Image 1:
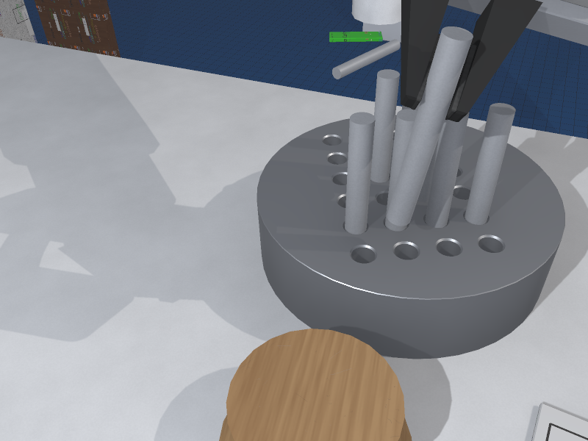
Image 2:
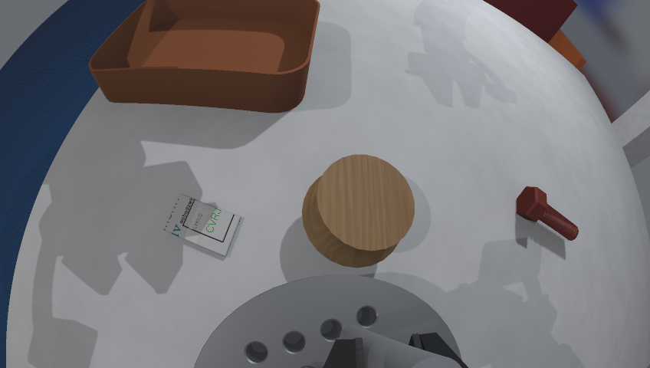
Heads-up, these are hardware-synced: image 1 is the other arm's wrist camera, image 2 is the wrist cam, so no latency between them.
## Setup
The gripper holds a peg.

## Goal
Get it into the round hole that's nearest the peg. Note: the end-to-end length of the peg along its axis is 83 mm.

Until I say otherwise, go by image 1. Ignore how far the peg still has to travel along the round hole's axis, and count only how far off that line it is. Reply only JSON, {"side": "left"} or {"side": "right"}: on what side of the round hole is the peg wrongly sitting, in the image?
{"side": "left"}

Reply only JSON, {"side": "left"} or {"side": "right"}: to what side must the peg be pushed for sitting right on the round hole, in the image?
{"side": "right"}

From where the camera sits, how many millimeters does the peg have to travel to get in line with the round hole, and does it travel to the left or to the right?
5.2 mm, to the right

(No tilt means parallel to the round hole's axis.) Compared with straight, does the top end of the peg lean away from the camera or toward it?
toward

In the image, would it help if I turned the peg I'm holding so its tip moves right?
Yes

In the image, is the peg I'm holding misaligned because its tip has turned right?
No
